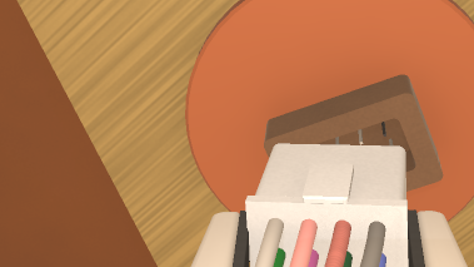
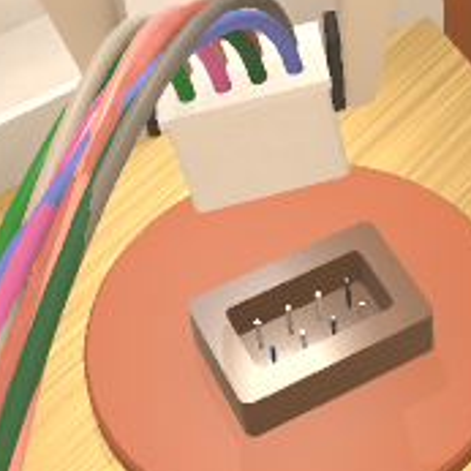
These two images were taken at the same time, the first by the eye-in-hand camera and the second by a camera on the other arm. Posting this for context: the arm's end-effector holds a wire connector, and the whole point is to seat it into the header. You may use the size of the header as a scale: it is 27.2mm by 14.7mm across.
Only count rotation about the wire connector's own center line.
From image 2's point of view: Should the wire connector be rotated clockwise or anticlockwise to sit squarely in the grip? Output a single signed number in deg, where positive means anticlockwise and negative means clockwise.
-2

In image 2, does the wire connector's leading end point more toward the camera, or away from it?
away

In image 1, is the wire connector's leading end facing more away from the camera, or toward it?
away
